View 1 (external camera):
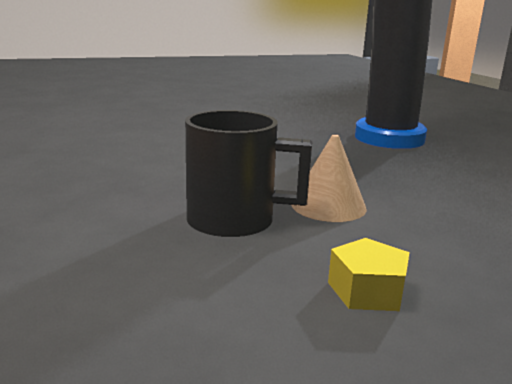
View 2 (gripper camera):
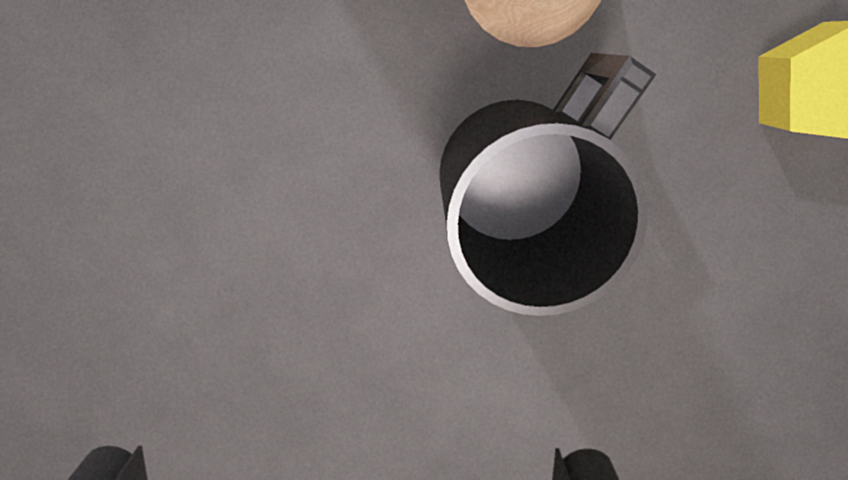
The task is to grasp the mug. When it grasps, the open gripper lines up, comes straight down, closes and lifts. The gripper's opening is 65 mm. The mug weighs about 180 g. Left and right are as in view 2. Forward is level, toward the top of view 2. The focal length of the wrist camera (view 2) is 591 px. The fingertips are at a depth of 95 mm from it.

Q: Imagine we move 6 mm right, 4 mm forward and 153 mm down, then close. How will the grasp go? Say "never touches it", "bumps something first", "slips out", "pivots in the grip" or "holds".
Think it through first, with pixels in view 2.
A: Open fingertips: [324, 199] and [485, 201]
Their height above the table: 53 mm
Way in: clear.
The fingers overlap it by 30 mm from their tips.
Width at the pads: 4 mm
Once gripped, the pads press on it head-on.
Weight: about 180 g
Center of mass: [533, 180], 38 mm horizontally from the middle of where it's gripped
The pads can hold that.
Answer: holds
